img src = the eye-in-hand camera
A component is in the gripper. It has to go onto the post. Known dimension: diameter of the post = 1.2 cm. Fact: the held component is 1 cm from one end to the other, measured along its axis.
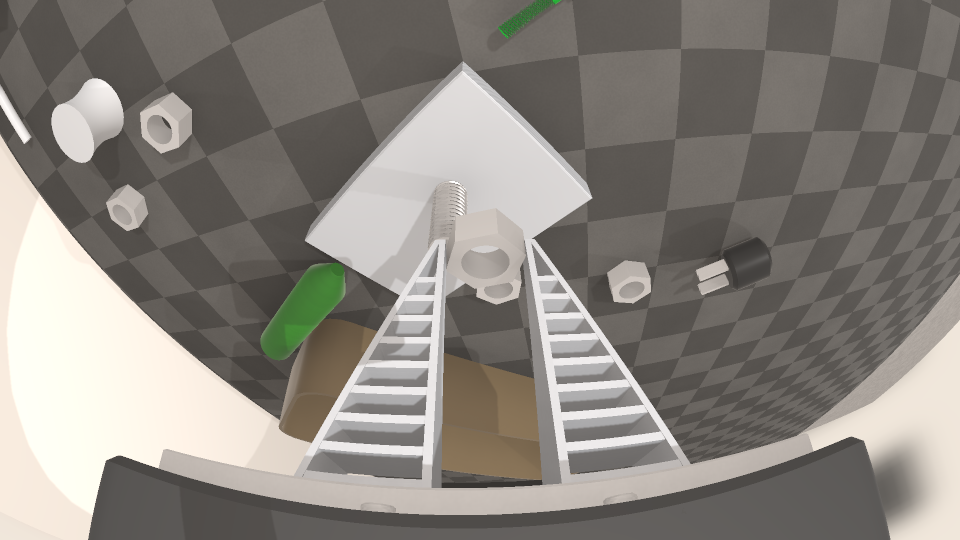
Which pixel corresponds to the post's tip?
[447, 252]
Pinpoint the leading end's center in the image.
[484, 236]
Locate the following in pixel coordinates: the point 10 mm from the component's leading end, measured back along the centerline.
[485, 262]
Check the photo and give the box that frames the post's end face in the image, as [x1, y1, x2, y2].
[427, 238, 466, 265]
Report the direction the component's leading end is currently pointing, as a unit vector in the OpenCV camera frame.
[-0.02, -0.74, 0.67]
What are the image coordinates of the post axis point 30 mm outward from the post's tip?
[443, 339]
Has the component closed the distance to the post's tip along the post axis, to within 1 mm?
yes
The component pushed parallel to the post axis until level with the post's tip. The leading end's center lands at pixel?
[484, 236]
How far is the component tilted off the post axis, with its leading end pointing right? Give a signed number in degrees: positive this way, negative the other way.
0
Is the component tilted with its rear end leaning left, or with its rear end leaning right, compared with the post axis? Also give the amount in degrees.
0 degrees
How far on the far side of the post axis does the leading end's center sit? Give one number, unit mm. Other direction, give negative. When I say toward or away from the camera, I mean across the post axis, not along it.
-6.6
